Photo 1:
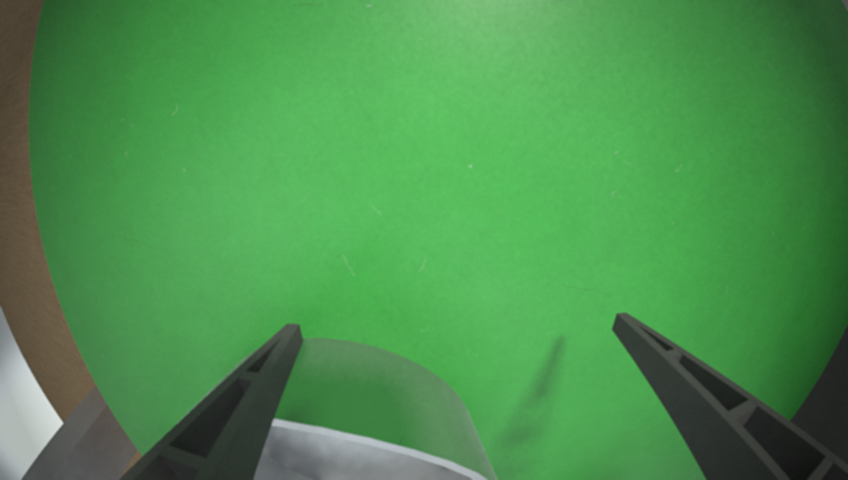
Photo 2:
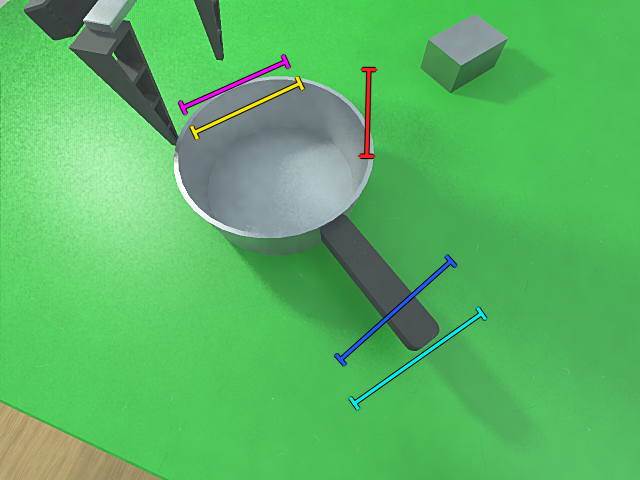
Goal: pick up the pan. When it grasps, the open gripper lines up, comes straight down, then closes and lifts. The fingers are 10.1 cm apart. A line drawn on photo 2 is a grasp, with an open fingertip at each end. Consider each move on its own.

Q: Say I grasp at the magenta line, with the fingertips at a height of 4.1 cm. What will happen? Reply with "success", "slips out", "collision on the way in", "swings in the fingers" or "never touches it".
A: never touches it

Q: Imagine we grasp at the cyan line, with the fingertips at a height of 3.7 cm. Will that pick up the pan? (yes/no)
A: no

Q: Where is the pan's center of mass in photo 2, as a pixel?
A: (282, 179)
